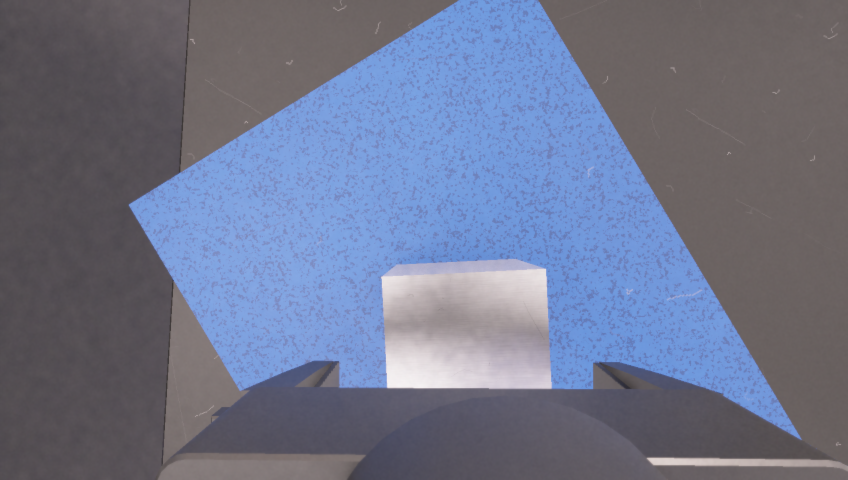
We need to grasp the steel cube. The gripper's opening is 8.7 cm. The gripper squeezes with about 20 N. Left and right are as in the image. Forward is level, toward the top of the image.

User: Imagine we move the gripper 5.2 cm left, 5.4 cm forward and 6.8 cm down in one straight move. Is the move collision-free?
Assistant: No
